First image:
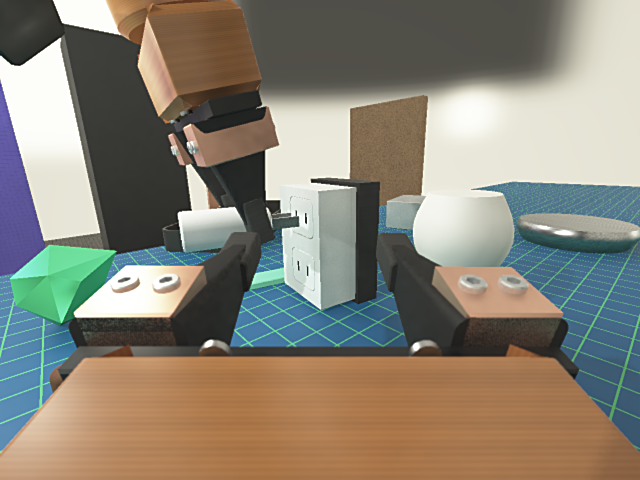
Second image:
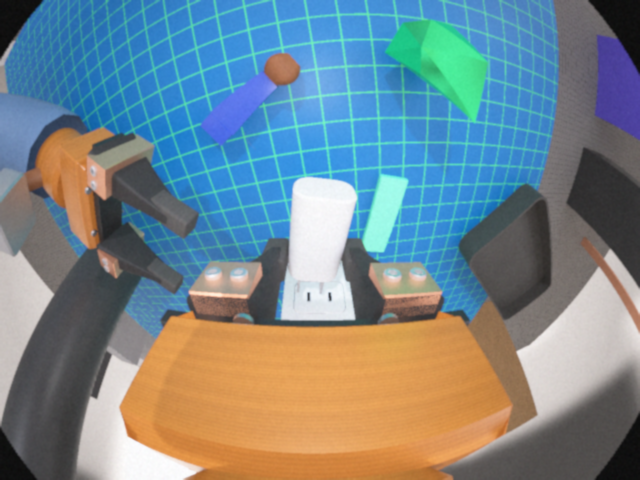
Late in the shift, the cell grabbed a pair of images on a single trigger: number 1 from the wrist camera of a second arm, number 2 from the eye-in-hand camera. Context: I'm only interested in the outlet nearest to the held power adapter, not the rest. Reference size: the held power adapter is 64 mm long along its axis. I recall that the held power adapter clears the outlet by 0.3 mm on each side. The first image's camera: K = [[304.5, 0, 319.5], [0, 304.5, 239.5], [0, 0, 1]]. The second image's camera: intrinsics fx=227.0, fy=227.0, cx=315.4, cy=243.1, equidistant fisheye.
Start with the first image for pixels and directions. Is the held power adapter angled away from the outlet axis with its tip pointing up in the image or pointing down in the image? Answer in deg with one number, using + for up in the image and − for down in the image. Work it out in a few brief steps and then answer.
Tip at (295, 219)
50 mm back along its center line: (208, 228)
If it were straight, that would be at (210, 230)
The difference has a component of 2.2 px up in the image
At about 1.89 px/mm, that's 2.2 / 1.89 = 1.2 mm
Its back end leans asin(1.2 / 50) = 1° that way, so its tip points down in the image
So: -1

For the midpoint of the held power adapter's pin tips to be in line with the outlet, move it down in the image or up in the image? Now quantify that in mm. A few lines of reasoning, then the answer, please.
Tip at (295, 219), outlet at (301, 217)
Gap along the axis ≈ 7.2 mm
Pushed straight in, it lands at (305, 217)
Its miss has a component of 1.4 px down in the image
Scale that way ≈ 1.6 px/mm
Offset = 1.4 / 1.6 = 0.9 mm
So: up, 0.9 mm

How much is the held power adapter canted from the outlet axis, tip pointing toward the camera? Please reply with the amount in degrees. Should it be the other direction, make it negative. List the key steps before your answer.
If it were straight, the held power adapter would be seen about 64° from end-on
It's seen about 69° from end-on
Its back end leans 69 - 64 = 5° away from the camera, so its tip points toward the camera
So: 5

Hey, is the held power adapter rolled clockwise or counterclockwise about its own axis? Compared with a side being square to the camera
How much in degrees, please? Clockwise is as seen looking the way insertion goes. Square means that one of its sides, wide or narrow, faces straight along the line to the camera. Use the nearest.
clockwise, 12 degrees

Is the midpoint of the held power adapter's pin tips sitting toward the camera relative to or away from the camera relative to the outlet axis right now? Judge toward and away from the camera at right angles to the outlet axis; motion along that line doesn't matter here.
toward

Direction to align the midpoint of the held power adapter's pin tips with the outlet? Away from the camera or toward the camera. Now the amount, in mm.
away, 6.0 mm
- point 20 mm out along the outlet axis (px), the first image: (271, 220)
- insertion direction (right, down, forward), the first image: [0.85, -0.16, 0.51]
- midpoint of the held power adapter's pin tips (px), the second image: (309, 289)
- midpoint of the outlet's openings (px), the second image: (319, 296)
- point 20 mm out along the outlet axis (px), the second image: (320, 274)
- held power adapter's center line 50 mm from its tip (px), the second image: (320, 216)
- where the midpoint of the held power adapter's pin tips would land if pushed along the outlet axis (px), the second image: (309, 297)
